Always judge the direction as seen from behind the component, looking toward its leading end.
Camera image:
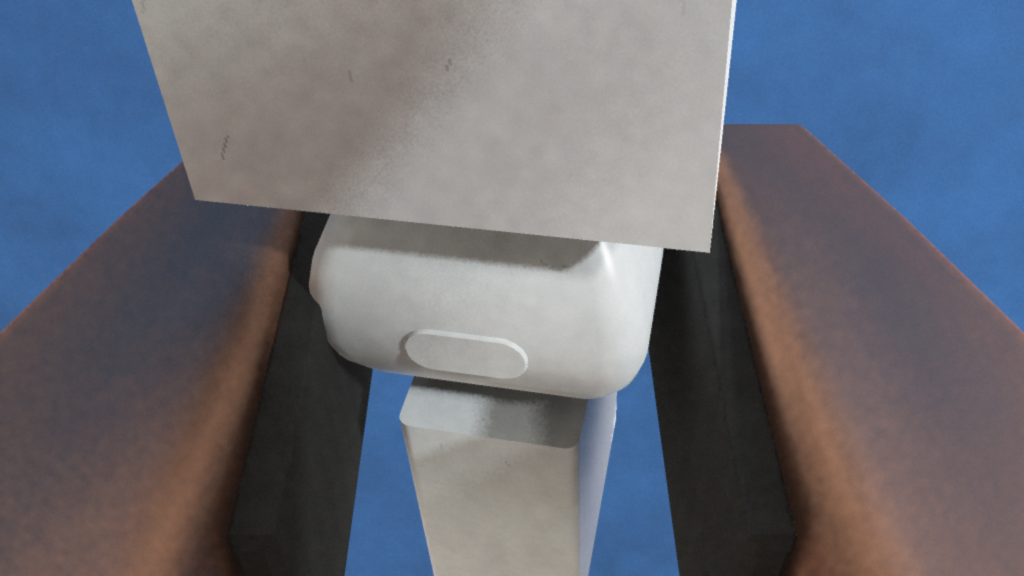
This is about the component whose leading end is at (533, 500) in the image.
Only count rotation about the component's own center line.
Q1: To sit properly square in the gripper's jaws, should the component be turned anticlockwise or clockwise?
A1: Anticlockwise

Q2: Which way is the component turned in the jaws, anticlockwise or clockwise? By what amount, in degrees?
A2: 12 degrees clockwise
